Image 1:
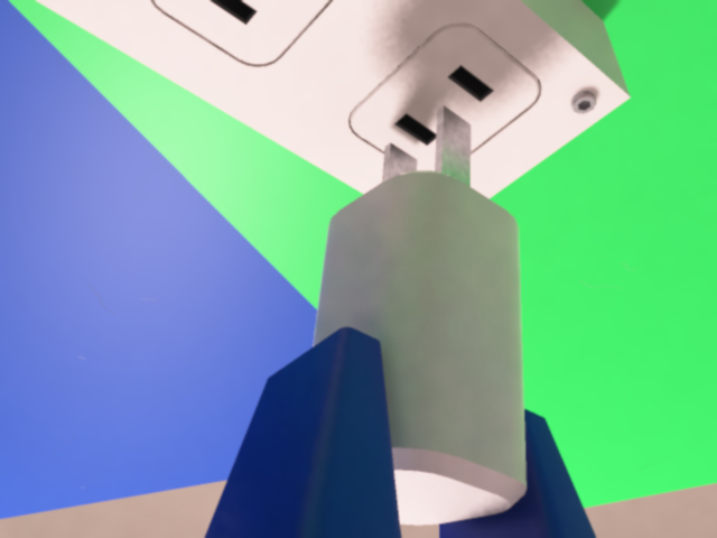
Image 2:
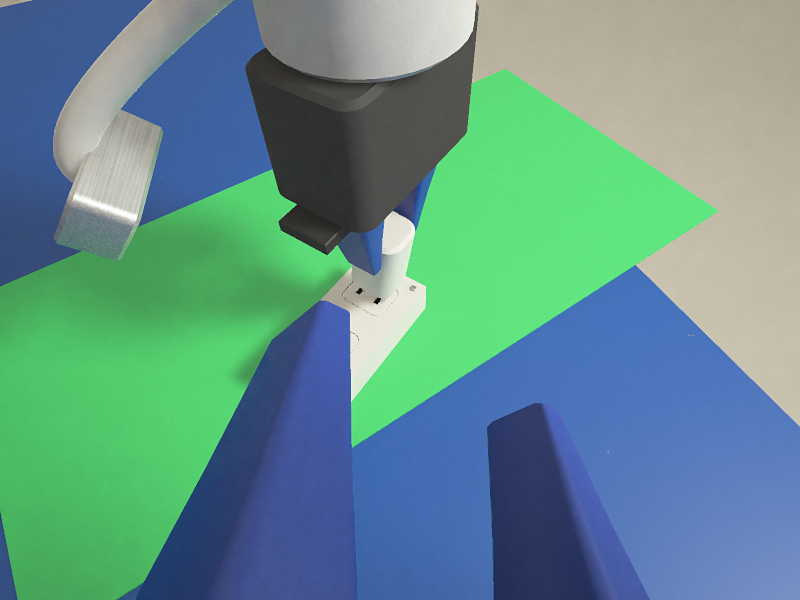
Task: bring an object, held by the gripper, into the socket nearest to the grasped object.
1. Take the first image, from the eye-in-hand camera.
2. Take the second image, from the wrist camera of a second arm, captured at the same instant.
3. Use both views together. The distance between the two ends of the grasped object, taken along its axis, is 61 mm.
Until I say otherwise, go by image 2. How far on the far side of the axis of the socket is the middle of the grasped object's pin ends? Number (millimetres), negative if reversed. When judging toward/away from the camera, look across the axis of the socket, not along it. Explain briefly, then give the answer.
Image 2: leading end at [375, 294], socket at [370, 294]
Image 1: leading end at [427, 134], socket at [443, 107]
Let g be the gap along the axis, d the offset away from image 2's camera, and s the offset to the right in image 2
s ≈ 3.0 mm
In image 2 it looks -0.4 mm out along the axis: 0.59 g + 0.8 d - 0.01 s = -0.4
In image 1 it looks -3.2 mm across the axis (right is positive): 0.99 d - 0.16 s = -3.2
Solving: g = 3.1 mm, d = -2.7 mm
Answer: -2.7

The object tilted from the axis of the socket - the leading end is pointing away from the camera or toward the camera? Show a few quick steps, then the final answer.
Leading end at [375, 294]
50 mm back along its center line: [383, 241]
If it were straight, that would be at [369, 234]
The difference has a component of 7.1 px toward the camera
At about 1.5 px/mm, that's 7.1 / 1.5 = 4.7 mm
Its back end leans asin(4.7 / 50) = 5° that way, so its leading end points away from the camera
Answer: Away

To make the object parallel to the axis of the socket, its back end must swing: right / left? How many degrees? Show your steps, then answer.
Leading end at [375, 294]
50 mm back along its center line: [383, 241]
If it were straight, that would be at [369, 234]
The difference has a component of 12.7 px right
At about 2.02 px/mm, that's 12.7 / 2.02 = 6.3 mm
Its back end leans asin(6.3 / 50) = 7° that way, so its leading end points left
Answer: Left, 7°
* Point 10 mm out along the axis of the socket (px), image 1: [448, 148]
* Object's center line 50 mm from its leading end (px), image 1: [412, 417]
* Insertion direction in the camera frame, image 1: [-0.01, -0.78, 0.62]
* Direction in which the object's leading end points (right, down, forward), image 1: [0.09, -0.85, 0.52]
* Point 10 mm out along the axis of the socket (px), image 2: [369, 283]
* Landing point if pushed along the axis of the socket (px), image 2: [375, 297]
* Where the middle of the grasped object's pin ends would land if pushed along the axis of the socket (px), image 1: [425, 121]

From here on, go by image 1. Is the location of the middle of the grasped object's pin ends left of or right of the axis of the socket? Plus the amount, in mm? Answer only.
Left, 3.1 mm
